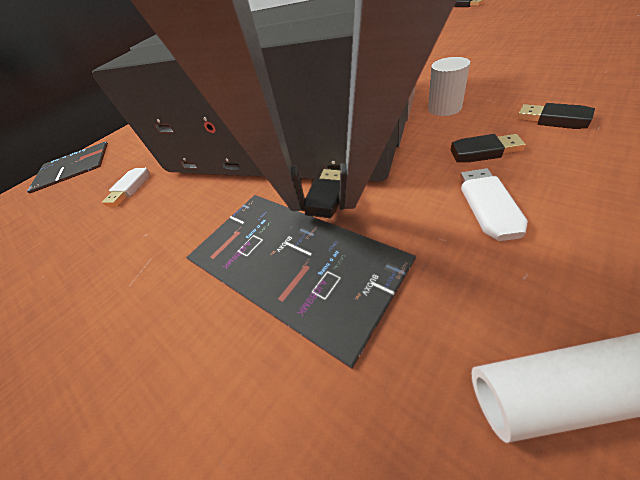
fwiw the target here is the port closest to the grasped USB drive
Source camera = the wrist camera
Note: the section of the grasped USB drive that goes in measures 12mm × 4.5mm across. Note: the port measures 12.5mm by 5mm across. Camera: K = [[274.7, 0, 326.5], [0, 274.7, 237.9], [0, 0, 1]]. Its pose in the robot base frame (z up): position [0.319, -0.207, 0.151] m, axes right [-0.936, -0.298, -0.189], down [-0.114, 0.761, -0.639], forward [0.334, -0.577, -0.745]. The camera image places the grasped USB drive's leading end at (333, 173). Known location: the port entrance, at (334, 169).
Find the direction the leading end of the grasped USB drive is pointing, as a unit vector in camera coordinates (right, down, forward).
[0.23, -0.69, 0.68]
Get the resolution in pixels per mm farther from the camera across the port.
1.3
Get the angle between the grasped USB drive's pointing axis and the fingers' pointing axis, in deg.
63.1
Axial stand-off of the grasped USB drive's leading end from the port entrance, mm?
3.2 mm
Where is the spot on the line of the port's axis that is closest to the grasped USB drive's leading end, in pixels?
(333, 172)
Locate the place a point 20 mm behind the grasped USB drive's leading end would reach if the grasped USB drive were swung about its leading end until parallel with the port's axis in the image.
(323, 195)
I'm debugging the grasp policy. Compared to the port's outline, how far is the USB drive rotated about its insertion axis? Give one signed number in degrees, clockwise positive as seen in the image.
6.9°
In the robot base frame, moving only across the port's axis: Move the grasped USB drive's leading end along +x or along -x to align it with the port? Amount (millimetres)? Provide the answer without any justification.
0.1 mm +x
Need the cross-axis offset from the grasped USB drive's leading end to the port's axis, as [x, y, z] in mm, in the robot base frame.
[0.1, 0.0, 0.1]
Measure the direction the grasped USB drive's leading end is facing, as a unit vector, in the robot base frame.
[0.09, -0.99, -0.11]
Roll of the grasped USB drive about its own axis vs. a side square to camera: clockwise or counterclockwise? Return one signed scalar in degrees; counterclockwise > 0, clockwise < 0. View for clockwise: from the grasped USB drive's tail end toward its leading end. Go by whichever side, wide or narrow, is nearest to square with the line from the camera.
20.6
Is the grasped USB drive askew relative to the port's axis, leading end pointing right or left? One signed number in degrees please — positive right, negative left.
-1.4
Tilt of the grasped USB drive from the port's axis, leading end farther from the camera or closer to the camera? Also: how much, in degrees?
8.0° farther
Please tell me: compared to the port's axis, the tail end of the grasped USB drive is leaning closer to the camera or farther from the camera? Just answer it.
closer
